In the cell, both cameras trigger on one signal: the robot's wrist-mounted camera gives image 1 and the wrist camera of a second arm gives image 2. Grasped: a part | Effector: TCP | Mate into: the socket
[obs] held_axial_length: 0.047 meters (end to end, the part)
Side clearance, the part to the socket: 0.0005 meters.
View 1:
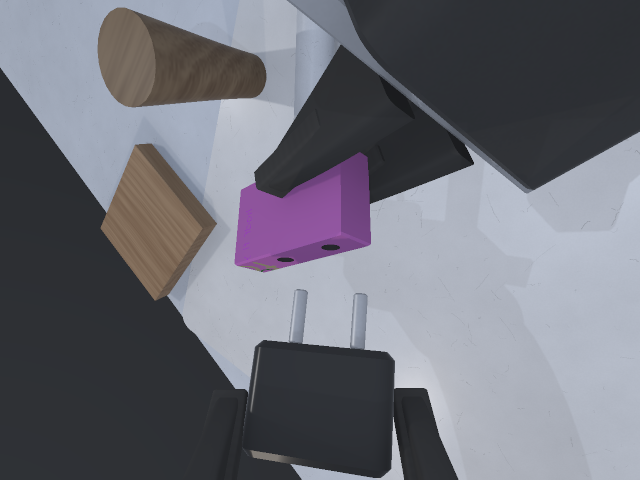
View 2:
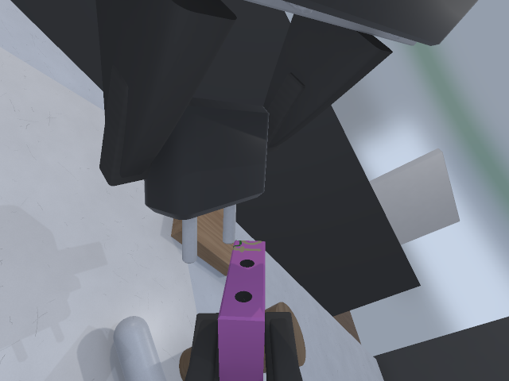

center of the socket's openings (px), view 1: (306, 254)
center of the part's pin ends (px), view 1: (330, 292)
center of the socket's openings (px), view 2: (245, 278)
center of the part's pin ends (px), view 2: (210, 250)
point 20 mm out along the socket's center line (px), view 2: (245, 224)
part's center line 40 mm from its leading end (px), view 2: (213, 127)
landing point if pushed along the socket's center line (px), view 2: (211, 275)
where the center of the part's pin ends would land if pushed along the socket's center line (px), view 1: (330, 262)
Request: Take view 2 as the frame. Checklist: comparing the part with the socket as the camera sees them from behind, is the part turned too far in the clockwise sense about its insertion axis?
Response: Yes
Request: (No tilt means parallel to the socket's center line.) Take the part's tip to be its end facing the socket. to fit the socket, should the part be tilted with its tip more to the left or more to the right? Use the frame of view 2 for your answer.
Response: right
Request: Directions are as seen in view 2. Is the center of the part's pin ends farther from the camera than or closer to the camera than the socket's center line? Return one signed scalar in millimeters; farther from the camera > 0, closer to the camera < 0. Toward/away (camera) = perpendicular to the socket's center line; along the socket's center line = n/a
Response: +2.2
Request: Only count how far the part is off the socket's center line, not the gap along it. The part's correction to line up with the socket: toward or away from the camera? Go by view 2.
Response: Toward
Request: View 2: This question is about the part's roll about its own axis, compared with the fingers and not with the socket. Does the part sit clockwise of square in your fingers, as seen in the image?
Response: No
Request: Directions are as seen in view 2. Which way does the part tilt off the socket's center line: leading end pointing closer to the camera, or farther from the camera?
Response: closer
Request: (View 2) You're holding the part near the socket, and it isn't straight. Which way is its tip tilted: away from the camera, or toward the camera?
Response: toward
